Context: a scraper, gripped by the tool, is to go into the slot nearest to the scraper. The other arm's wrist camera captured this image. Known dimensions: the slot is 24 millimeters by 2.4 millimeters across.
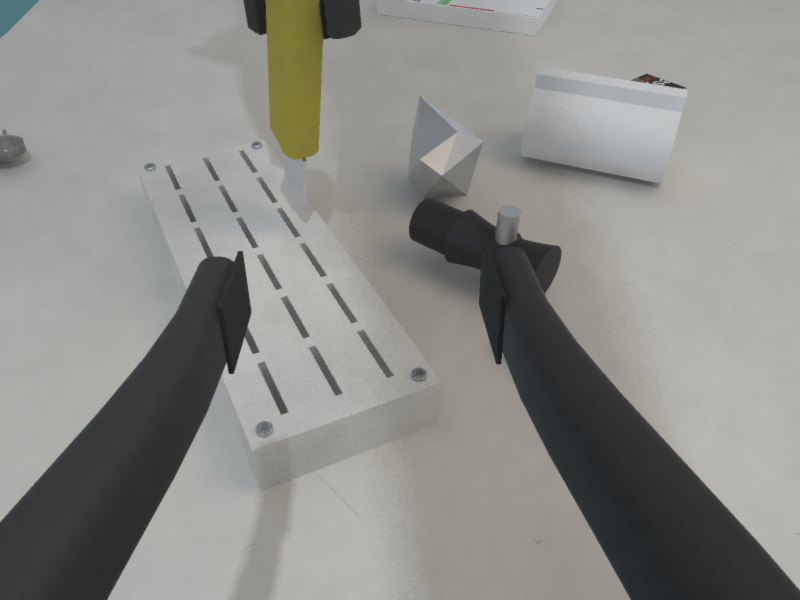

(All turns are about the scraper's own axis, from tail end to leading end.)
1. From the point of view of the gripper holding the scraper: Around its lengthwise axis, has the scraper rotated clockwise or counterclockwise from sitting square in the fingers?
clockwise
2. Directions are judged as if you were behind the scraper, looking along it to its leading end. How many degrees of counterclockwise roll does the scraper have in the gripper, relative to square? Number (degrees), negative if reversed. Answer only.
-28
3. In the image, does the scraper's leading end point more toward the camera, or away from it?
away
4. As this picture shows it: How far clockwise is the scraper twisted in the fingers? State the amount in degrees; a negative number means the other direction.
28
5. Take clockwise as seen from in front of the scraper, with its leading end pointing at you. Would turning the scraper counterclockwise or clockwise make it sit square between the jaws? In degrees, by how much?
28° clockwise
